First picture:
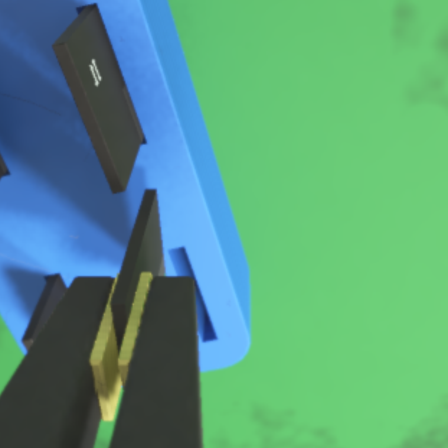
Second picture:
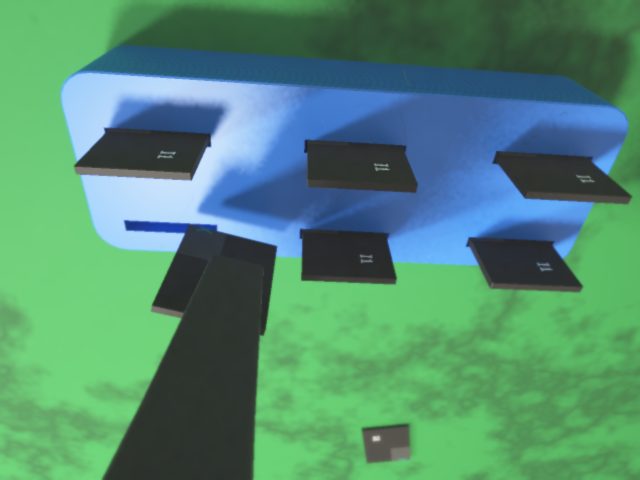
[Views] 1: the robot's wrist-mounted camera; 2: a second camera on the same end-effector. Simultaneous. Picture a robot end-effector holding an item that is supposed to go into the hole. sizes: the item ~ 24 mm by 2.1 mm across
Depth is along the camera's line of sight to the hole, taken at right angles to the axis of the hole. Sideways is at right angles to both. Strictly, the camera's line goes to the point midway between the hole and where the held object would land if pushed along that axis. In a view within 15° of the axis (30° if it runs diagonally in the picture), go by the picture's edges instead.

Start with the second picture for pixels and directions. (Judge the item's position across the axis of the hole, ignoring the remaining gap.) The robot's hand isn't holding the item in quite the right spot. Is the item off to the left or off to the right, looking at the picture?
It's off to the right.

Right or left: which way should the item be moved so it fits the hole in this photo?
left

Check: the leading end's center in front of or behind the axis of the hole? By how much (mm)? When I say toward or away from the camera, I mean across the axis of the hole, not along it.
in front, 7.4 mm

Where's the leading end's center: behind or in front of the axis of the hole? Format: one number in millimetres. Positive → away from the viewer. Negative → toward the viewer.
-7.4

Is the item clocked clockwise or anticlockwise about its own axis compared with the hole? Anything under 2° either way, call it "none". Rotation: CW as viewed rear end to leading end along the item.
clockwise

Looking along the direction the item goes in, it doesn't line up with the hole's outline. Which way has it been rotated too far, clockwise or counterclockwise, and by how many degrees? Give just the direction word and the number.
clockwise 13

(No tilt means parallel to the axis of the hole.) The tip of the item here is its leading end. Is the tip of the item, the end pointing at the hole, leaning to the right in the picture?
Yes

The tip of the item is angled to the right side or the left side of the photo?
It is angled to the right side.

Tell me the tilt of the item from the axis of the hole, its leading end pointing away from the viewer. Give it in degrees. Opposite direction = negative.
1

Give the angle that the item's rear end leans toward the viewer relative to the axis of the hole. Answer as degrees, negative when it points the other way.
1

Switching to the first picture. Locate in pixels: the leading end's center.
[157, 243]

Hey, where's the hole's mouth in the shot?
[194, 296]

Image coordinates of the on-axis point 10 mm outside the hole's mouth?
[190, 328]

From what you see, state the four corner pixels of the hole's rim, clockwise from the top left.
[167, 249], [184, 246], [218, 339], [202, 342]

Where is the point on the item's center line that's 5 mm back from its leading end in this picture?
[153, 258]

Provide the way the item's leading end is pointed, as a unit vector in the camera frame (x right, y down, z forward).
[0.00, -0.56, 0.83]

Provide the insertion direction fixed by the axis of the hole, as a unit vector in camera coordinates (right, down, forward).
[-0.02, -0.53, 0.85]

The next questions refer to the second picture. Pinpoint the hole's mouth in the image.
[171, 227]

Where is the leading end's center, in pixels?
[233, 237]

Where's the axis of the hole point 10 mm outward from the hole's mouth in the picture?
[161, 249]

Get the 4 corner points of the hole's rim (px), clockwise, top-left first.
[123, 219], [217, 224], [218, 235], [125, 230]

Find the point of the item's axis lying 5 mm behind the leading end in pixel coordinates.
[230, 248]

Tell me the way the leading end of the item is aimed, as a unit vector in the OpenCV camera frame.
[0.00, -0.56, 0.83]

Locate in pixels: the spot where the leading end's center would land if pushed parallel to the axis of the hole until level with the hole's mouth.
[236, 226]

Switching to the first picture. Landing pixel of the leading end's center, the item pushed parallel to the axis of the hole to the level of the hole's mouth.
[160, 228]
